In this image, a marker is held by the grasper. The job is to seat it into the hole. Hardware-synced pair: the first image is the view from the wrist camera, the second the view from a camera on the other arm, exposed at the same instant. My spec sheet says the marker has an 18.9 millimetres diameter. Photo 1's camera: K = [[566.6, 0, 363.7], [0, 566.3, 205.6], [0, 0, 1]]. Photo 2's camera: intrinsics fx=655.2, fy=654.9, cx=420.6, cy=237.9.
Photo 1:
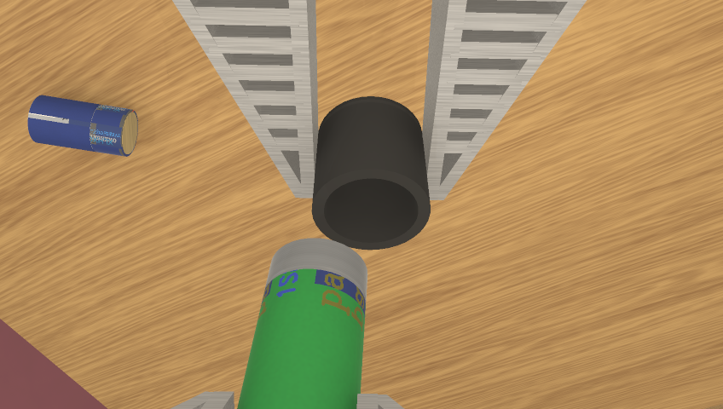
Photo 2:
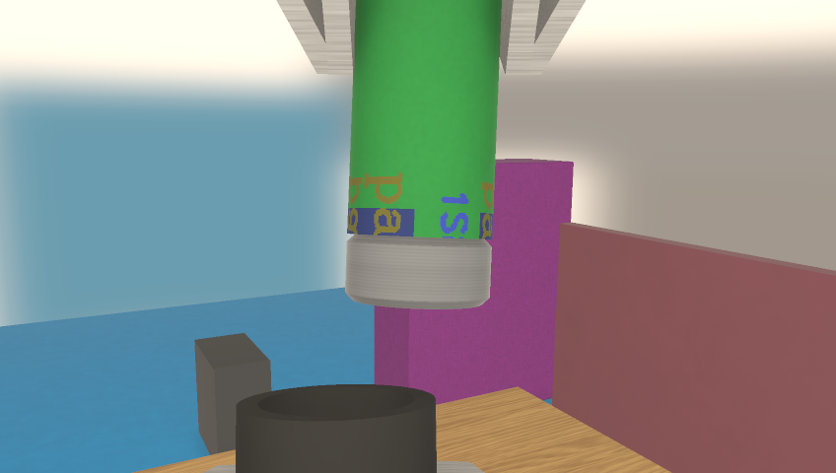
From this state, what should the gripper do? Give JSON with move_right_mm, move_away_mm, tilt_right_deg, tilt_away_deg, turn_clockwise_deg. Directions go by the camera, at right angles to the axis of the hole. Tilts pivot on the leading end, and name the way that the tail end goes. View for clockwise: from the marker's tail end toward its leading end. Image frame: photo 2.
{"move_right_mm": -10.3, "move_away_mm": -2.6, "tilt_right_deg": -3, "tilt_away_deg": 5, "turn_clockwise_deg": 0}
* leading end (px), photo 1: (319, 268)
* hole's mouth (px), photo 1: (371, 212)
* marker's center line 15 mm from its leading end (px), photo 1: (310, 332)
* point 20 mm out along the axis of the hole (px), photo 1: (372, 293)
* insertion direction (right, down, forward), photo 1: [0.00, -0.73, 0.69]
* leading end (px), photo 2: (417, 301)
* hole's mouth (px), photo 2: (337, 399)
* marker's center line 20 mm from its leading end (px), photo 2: (423, 148)
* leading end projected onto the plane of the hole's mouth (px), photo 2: (418, 394)
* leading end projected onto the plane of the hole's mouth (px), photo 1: (322, 222)

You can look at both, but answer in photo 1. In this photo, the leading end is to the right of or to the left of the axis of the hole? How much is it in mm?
10 mm left

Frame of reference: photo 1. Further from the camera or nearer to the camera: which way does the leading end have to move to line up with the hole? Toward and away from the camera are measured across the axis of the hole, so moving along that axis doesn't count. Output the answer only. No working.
nearer

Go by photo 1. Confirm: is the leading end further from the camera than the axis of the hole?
yes
